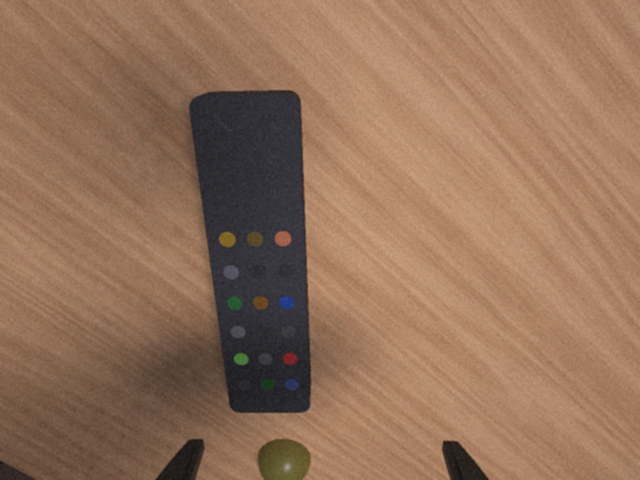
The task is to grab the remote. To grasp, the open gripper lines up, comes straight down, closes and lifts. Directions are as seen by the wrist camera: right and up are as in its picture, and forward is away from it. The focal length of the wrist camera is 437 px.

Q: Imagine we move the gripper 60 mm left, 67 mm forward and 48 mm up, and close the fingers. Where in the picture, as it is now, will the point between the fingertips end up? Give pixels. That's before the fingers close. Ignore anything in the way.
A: (194, 275)

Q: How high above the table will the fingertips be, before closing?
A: 7 mm

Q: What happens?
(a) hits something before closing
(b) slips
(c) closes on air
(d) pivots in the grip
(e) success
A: a

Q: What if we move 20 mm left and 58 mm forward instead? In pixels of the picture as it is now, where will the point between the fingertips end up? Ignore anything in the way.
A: (277, 384)

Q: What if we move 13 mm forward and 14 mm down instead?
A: (322, 466)

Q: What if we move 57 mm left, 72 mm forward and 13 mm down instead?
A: (204, 400)

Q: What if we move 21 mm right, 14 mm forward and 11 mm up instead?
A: (382, 393)

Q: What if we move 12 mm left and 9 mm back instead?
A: (283, 458)

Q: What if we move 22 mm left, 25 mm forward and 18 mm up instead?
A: (265, 365)
